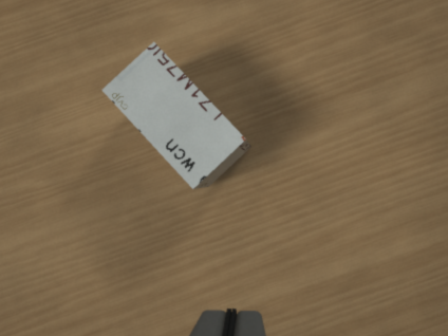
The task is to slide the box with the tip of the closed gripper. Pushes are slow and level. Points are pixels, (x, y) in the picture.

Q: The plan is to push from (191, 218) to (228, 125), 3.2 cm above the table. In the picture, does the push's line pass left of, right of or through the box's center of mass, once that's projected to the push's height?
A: Right of it

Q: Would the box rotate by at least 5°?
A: Yes
